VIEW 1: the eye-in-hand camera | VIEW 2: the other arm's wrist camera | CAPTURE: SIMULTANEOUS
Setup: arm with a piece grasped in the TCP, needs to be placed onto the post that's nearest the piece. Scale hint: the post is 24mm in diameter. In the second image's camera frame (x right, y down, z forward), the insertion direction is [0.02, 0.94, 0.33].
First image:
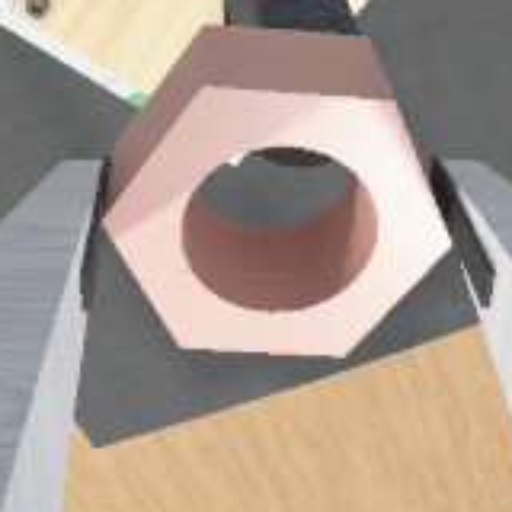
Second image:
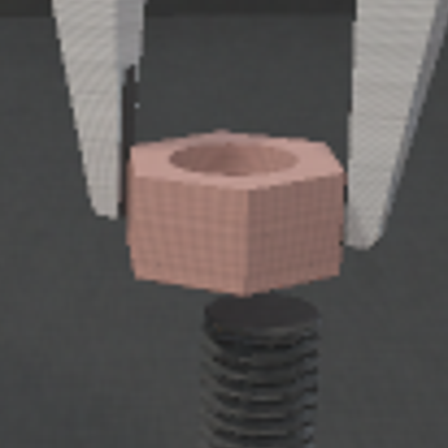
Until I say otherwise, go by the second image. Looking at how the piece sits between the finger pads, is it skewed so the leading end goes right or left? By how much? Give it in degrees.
0 deg

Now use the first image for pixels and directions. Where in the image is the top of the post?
[306, 103]

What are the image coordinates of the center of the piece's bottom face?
[270, 155]

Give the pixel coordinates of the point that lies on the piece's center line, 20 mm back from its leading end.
[279, 232]

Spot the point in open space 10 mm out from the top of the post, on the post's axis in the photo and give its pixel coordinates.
[313, 132]

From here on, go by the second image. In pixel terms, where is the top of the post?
[262, 309]

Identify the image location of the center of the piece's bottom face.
[230, 258]

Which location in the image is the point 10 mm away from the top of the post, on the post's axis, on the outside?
[264, 262]

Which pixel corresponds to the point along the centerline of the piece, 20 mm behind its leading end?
[233, 160]

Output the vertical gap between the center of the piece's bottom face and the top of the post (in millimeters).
11 mm

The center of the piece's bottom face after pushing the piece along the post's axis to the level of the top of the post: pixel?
[228, 310]

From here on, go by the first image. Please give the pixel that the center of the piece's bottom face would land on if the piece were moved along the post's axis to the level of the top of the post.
[266, 122]
